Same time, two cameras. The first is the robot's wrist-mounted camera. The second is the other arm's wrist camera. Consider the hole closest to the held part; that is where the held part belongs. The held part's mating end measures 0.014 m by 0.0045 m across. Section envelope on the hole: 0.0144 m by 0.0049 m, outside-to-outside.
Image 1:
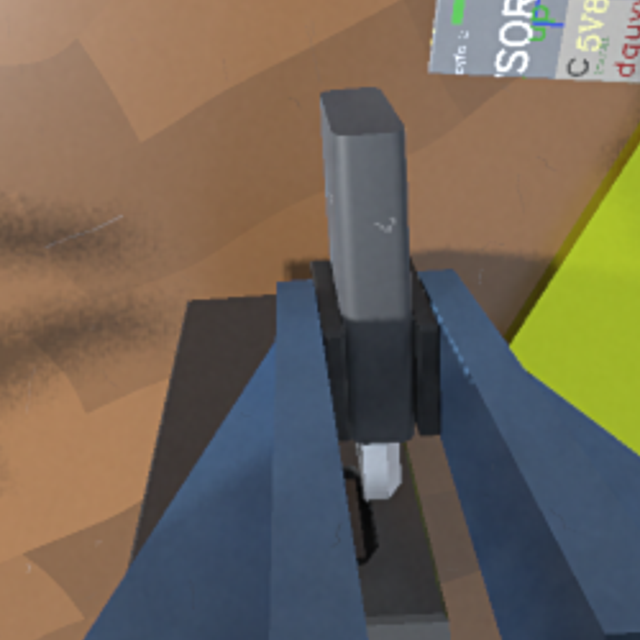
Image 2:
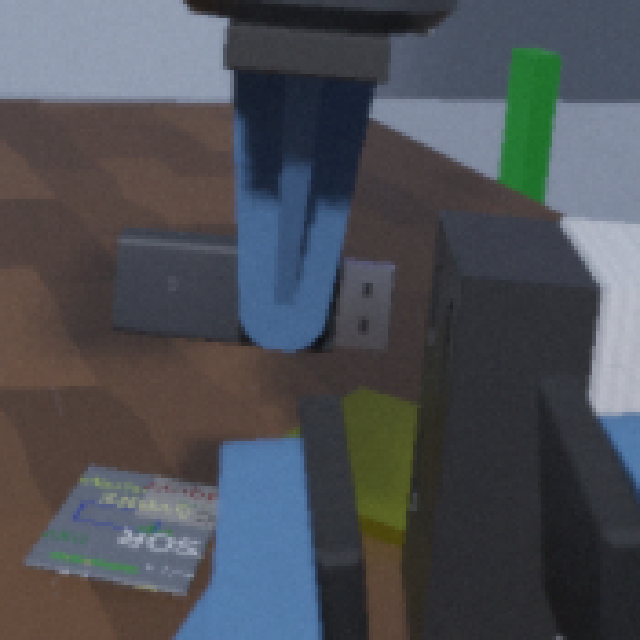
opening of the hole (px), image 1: (353, 511)
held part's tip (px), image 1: (375, 453)
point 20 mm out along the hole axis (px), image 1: (343, 379)
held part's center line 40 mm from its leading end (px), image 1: (360, 159)
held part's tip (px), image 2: (390, 306)
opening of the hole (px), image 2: (434, 304)
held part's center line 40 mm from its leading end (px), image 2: (152, 281)
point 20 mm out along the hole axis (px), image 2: (312, 292)
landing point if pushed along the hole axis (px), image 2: (431, 310)
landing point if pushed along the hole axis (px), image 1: (377, 495)
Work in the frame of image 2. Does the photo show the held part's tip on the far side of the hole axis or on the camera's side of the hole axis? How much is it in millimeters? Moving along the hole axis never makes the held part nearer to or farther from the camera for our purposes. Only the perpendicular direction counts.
far side, 3.8 mm
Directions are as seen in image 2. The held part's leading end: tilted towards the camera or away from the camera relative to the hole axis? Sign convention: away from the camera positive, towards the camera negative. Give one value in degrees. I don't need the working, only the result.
-1
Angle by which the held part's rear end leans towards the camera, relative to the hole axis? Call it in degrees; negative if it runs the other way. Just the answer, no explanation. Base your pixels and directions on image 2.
-1
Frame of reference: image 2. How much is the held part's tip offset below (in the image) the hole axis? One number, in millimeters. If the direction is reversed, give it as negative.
+1.0
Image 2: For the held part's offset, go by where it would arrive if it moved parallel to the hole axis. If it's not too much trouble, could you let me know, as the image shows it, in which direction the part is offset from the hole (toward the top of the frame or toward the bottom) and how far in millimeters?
Toward the bottom of the frame, 1.0 mm
